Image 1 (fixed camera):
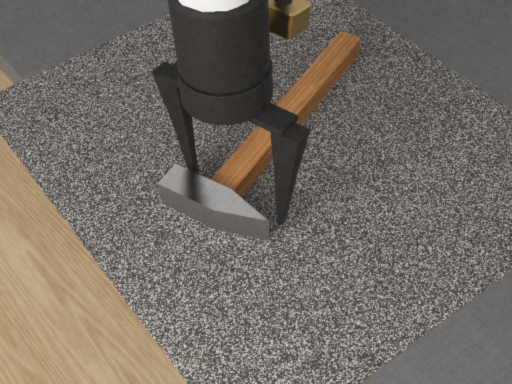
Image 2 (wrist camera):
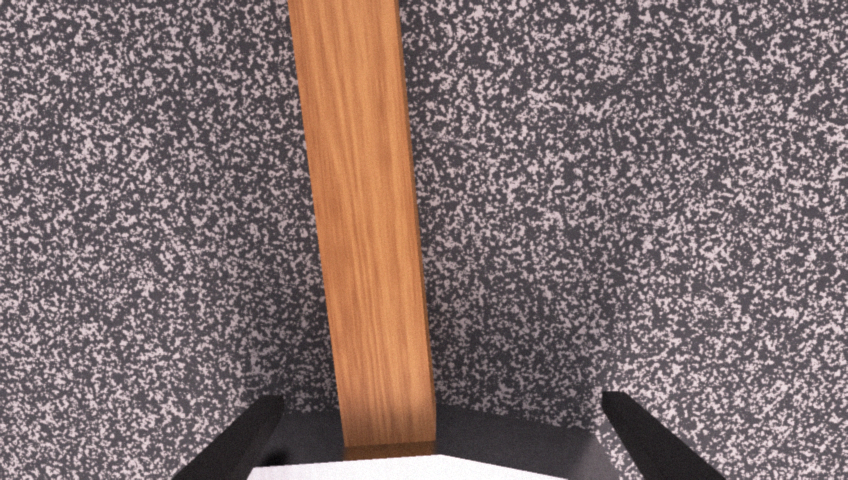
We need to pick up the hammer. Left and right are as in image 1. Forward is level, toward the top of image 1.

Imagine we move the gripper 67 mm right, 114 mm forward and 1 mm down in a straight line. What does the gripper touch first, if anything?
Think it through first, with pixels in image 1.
Path of the gripper's tip: (236, 198) to (306, 109)
Height above the table: 9 mm to 8 mm
Nothing is in the way.
Answer: Nothing
